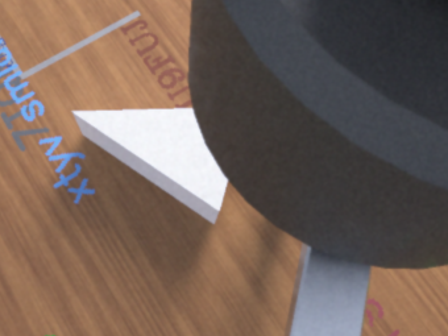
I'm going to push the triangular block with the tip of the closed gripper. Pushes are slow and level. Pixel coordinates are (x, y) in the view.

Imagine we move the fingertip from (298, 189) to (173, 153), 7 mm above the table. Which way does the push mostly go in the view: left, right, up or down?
left

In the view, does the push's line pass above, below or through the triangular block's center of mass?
Through it

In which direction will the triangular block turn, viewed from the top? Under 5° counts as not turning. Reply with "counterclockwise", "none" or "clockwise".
none
